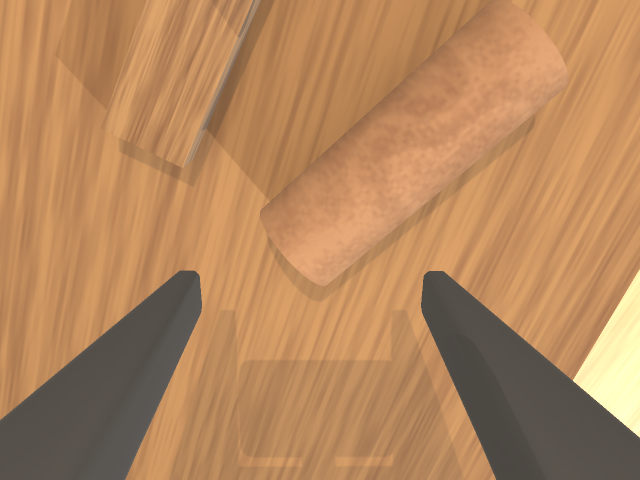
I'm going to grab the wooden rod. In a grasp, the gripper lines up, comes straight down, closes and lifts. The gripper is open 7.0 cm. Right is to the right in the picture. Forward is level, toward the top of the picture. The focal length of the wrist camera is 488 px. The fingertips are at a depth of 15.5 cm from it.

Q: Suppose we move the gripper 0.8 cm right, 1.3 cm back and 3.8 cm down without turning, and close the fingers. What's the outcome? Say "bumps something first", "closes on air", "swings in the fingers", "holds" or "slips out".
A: slips out

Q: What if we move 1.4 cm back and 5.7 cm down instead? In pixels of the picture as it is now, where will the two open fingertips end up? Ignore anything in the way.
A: [231, 262] and [392, 263]

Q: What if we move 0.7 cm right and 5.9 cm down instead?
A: [246, 230] and [409, 230]

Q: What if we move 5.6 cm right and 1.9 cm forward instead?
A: [382, 233] and [610, 234]

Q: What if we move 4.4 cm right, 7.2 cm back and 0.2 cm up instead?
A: [337, 470] and [528, 469]

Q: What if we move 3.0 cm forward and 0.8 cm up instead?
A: [185, 206] and [436, 207]

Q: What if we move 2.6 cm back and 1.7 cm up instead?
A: [194, 393] and [427, 393]

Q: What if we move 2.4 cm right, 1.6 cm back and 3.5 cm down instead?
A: [285, 289] and [461, 289]

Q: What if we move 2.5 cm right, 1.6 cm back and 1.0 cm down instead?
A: [283, 319] and [484, 319]
